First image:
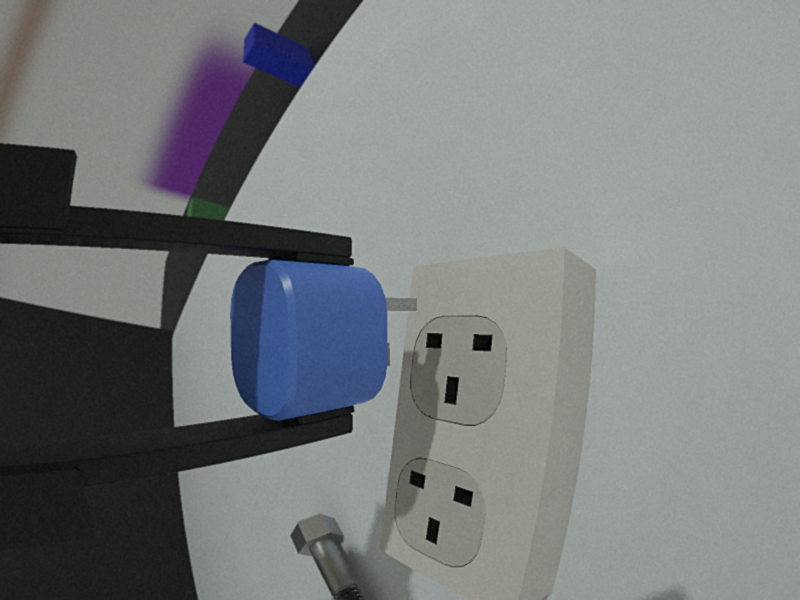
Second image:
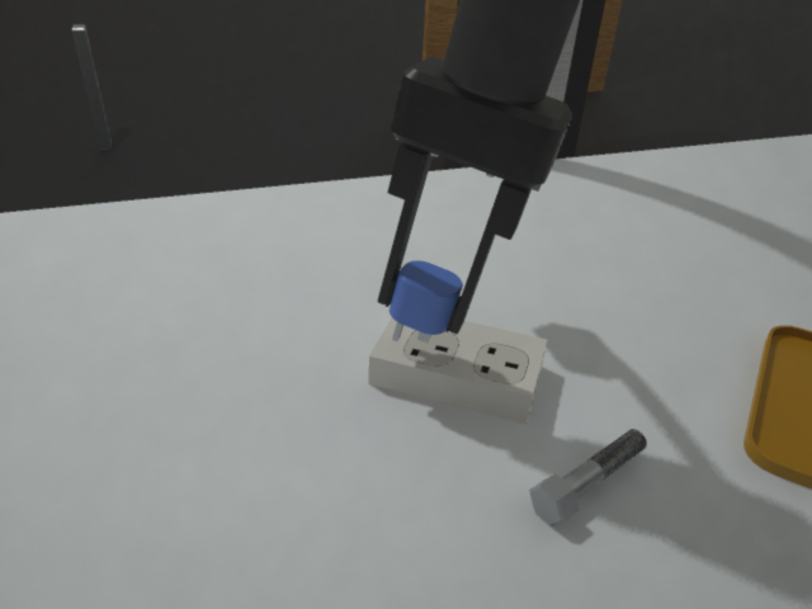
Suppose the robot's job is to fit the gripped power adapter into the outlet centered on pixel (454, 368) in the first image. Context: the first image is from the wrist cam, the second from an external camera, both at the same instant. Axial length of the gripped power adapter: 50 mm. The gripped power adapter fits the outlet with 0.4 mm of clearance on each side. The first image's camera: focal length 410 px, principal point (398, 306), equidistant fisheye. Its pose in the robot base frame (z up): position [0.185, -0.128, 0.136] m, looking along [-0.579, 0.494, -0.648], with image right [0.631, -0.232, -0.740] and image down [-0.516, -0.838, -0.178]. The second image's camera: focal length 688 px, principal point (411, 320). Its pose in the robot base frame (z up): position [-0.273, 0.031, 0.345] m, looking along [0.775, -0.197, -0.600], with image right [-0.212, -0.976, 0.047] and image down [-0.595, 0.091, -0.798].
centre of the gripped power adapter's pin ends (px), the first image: (386, 332)
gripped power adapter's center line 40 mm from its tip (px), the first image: (286, 338)
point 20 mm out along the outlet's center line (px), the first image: (412, 364)
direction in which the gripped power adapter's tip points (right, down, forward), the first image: [0.68, 0.00, 0.73]
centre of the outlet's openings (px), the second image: (431, 346)
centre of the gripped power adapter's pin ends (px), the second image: (413, 336)
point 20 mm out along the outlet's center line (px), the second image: (433, 324)
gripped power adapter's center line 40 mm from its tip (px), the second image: (428, 289)
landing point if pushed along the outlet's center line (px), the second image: (412, 356)
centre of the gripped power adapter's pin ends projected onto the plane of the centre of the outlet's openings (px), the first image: (424, 338)
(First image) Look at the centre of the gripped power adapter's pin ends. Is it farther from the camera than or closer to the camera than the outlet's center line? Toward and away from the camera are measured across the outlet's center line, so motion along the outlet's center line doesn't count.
farther
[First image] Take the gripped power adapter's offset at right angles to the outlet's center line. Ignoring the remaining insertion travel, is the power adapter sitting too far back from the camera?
Yes.
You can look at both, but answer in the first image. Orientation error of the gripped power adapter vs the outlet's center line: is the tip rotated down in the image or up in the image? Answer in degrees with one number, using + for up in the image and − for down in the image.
10
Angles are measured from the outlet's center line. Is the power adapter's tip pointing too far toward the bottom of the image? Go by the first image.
No
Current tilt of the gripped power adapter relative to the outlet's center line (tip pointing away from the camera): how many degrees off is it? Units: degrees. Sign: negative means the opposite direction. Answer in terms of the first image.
6
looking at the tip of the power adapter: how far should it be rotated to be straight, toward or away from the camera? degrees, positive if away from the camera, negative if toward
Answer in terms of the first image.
-6°
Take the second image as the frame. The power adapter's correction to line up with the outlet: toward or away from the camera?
Away
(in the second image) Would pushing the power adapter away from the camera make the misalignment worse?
No
